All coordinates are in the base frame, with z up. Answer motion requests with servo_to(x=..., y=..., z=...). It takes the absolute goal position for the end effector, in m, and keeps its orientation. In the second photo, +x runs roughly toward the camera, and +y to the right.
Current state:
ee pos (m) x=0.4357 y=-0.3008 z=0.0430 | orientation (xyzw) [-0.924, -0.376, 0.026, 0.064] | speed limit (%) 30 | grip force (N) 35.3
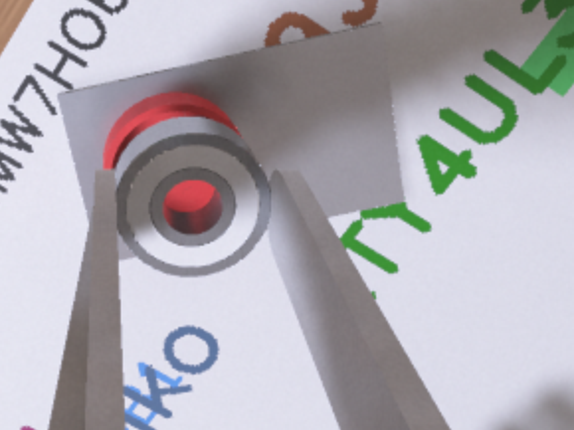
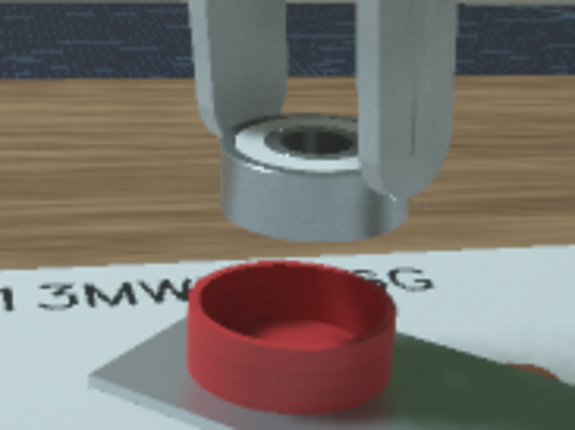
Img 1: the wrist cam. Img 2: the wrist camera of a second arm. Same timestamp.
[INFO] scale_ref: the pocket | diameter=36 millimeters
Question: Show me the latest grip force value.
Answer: 35.3 N
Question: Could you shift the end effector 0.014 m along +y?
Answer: servo_to(x=0.4357, y=-0.2868, z=0.0430)
